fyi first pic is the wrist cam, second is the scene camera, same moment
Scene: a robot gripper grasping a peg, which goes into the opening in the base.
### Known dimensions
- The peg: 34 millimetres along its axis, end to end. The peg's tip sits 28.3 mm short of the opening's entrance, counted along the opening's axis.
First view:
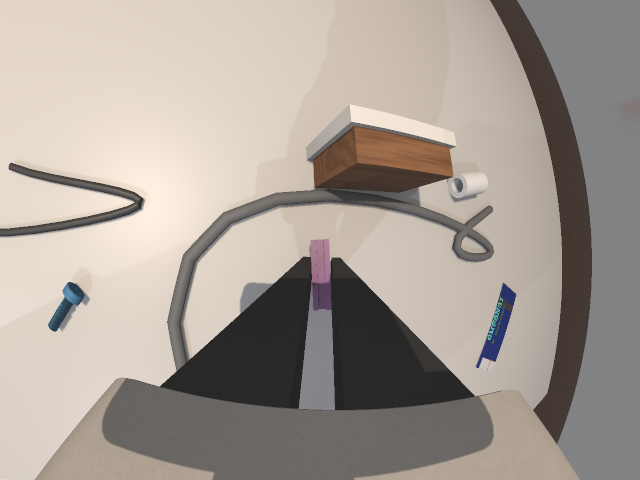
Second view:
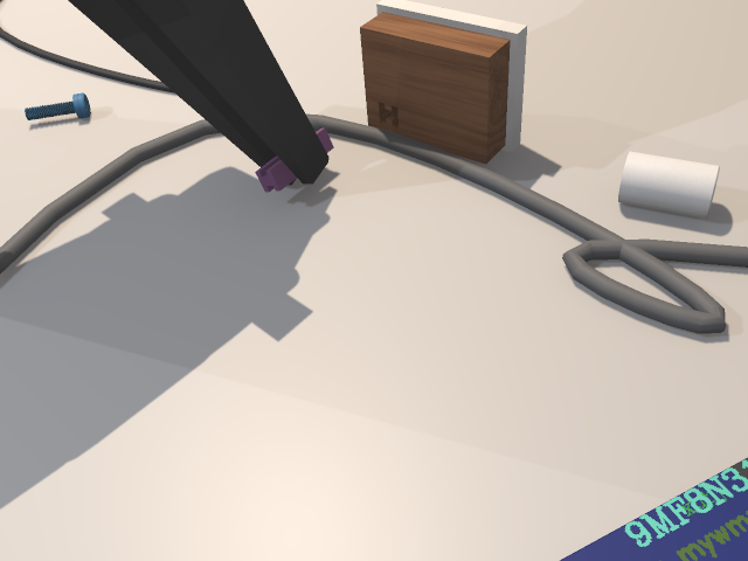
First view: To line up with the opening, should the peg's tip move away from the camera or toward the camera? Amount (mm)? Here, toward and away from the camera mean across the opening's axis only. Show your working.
The first view: tip at (319, 239), opening at (341, 184)
The second view: tip at (322, 138), opening at (388, 114)
Let g be the gap along the axis, d the offset away from the first view's camera, and s the offset to the right in the first view
s ≈ -12.3 mm
In the first view it looks 26.3 mm out along the axis: 0.98 g + 0.22 d + 0.01 s = 26.3
In the second view it looks -9.4 mm across the axis (down is positive): 0.94 d + 0.33 s = -9.4
Solving: g = 28.2 mm, d = -5.7 mm
Final answer: away, 5.7 mm

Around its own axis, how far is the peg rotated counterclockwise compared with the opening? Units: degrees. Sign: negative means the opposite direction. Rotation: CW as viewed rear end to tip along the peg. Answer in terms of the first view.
23

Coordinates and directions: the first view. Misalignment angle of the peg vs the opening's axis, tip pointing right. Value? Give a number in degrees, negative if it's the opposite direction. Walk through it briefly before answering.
Tip at (319, 239)
30 mm back along its center line: (322, 300)
If it were straight, that would be at (322, 300)
The difference has a component of 0.0 px right
At about 2.01 px/mm, that's 0.0 / 2.01 = 0.0 mm
Its rear end leans asin(0.0 / 30) = 0° that way
Final answer: 0
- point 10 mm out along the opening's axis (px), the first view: (342, 203)
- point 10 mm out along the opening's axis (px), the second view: (375, 125)
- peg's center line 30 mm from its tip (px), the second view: (274, 176)
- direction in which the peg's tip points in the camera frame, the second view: [0.57, -0.58, 0.59]
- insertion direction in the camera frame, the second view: [0.57, -0.58, 0.59]
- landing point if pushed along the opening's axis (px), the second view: (362, 107)
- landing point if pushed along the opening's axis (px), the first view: (317, 183)
